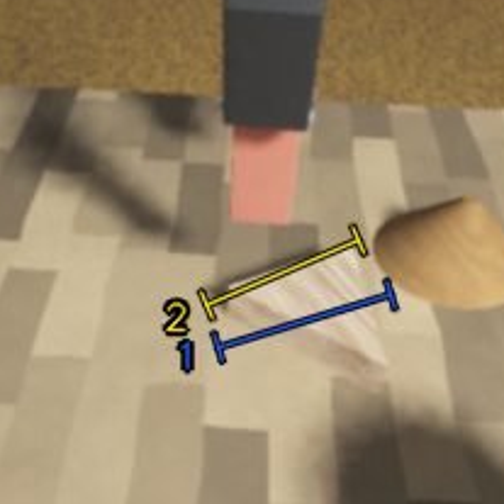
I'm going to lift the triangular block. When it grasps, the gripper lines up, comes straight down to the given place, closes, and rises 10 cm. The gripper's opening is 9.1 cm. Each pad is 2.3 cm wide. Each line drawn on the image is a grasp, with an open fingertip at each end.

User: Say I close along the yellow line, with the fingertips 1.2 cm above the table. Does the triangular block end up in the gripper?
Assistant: Yes
